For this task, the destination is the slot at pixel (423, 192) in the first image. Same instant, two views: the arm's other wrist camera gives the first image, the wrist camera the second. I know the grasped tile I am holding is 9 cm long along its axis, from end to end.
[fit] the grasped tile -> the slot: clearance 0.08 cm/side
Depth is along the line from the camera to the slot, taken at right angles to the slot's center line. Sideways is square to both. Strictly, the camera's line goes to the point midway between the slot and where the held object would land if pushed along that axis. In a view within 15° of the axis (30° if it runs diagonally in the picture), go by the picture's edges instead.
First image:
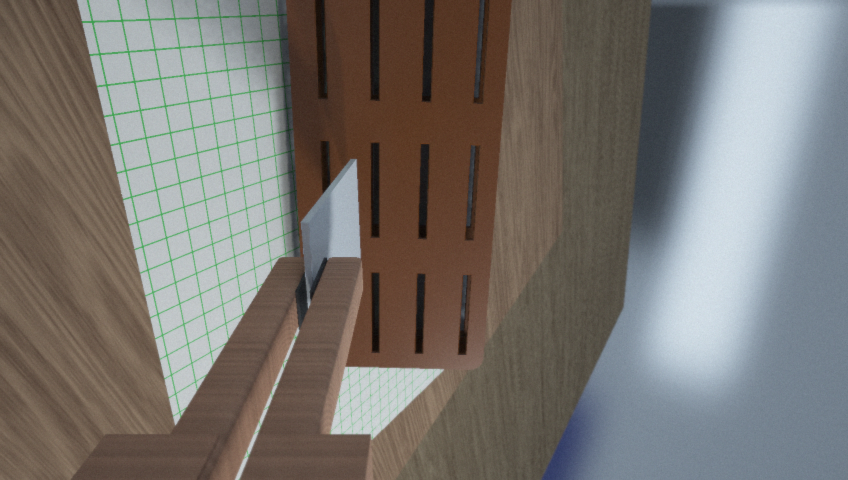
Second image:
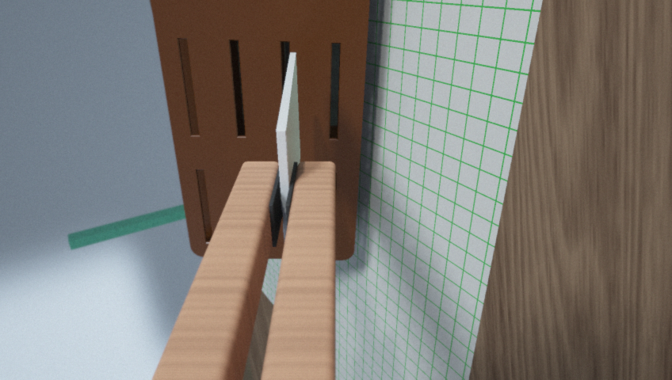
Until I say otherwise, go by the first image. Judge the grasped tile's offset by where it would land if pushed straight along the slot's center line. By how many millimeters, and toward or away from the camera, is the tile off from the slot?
7 mm away from the camera.
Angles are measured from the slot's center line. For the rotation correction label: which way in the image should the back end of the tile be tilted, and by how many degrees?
Right, 3°
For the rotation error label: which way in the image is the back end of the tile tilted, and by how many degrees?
Left, 3°
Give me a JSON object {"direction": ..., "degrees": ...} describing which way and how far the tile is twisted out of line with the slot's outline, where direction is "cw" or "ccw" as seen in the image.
{"direction": "ccw", "degrees": 2}
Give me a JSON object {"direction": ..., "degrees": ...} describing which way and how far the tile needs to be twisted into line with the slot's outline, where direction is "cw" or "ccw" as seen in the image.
{"direction": "cw", "degrees": 2}
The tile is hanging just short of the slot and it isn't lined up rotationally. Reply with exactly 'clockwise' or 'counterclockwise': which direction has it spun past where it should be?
counterclockwise
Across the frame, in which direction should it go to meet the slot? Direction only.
right
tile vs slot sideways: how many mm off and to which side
31 mm, left
